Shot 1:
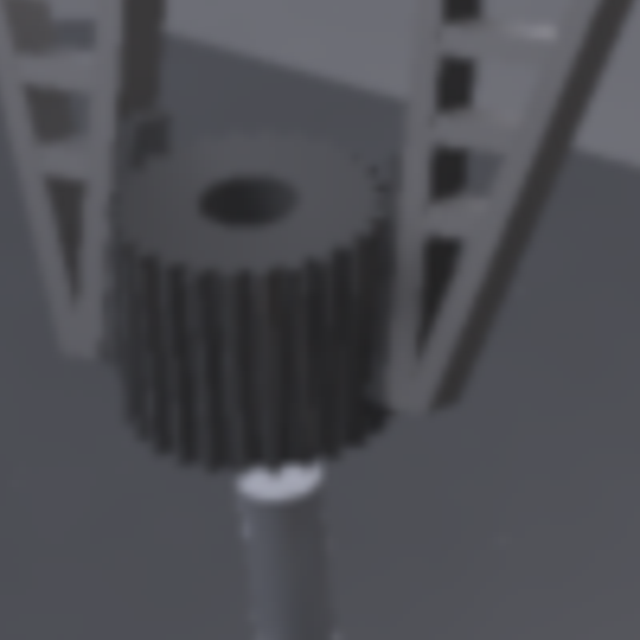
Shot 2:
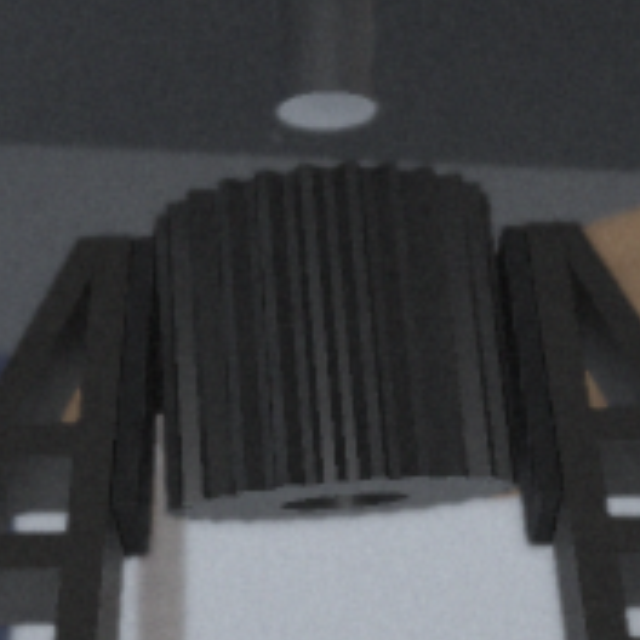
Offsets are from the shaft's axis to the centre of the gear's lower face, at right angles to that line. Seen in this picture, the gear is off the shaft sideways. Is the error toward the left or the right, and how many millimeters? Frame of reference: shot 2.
Toward the left, 0.8 mm

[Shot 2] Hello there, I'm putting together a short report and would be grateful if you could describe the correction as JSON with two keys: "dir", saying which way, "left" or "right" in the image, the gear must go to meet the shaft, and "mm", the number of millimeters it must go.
{"dir": "right", "mm": 0.8}

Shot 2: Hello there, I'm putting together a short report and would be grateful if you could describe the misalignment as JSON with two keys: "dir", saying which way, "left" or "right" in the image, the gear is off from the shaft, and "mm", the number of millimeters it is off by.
{"dir": "left", "mm": 0.8}

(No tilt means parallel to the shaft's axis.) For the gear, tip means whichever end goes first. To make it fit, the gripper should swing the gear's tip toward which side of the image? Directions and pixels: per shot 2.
Right

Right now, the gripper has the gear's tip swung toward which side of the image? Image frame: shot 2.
Left

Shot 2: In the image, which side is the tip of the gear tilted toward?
Left
